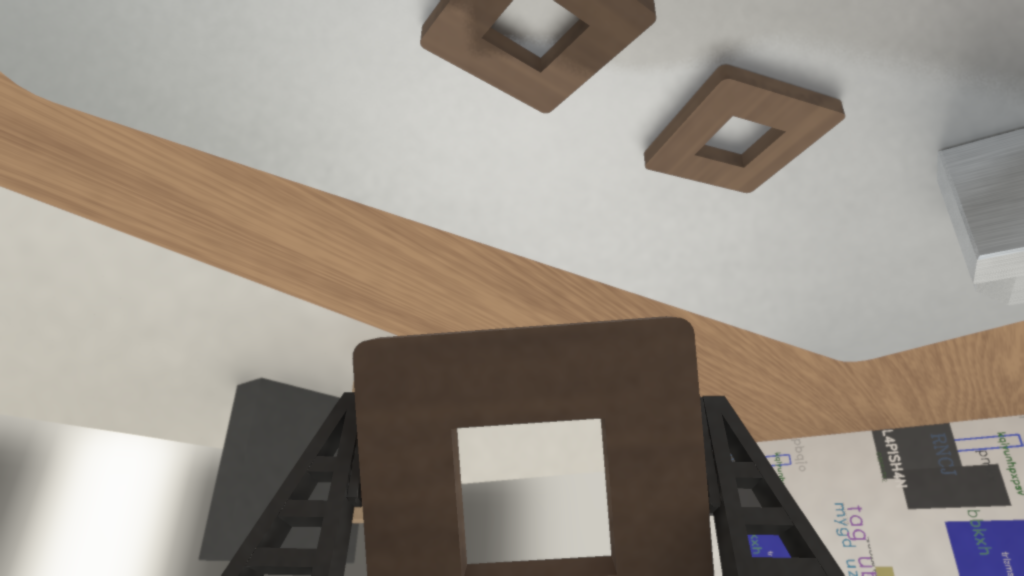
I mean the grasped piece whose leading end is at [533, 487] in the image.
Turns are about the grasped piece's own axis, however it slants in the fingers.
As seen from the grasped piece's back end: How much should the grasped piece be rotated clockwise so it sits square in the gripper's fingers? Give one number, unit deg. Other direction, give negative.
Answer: 5
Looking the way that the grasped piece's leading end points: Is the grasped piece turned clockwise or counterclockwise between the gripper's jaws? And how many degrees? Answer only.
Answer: counterclockwise, 5°
